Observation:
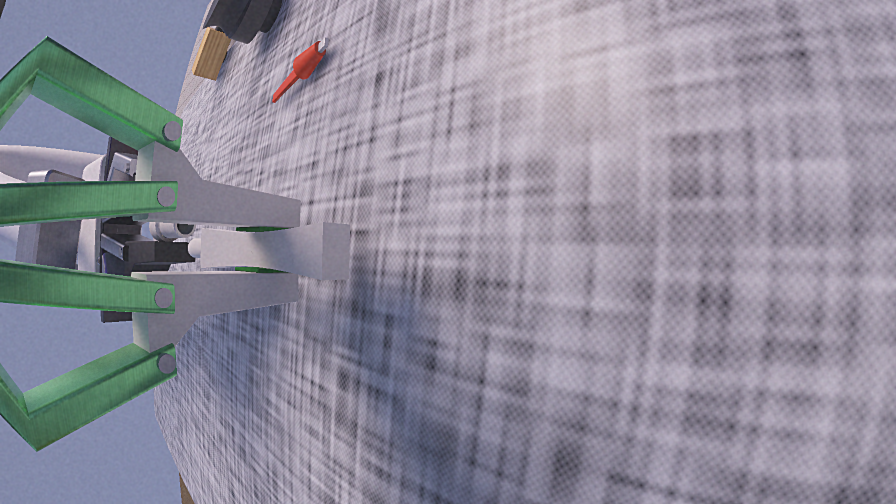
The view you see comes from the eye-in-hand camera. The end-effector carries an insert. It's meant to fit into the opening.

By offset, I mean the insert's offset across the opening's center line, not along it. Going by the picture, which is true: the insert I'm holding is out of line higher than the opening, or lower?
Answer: lower
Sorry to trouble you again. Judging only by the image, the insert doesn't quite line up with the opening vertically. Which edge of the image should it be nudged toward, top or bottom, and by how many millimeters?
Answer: Top, 8.8 mm
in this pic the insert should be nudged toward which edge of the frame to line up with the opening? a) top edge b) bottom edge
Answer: a
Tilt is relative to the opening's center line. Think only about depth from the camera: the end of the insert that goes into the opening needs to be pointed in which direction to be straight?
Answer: Toward the camera
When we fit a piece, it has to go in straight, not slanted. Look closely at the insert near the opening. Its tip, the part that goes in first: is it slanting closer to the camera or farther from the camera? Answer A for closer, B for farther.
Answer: B
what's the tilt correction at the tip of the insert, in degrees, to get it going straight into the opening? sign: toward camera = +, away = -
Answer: +2°
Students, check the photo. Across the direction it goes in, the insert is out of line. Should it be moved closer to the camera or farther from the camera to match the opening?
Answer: Closer
